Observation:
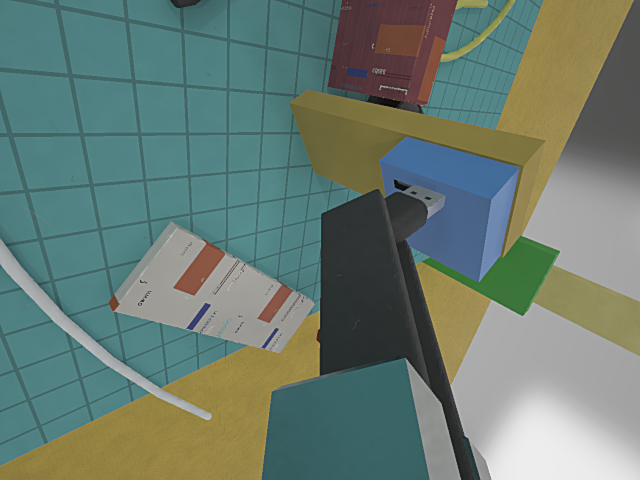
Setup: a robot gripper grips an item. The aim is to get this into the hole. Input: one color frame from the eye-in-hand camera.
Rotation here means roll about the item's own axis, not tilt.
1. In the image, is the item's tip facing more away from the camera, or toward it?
Away
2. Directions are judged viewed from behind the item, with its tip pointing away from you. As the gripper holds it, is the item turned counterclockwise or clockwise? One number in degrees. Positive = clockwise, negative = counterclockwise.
17
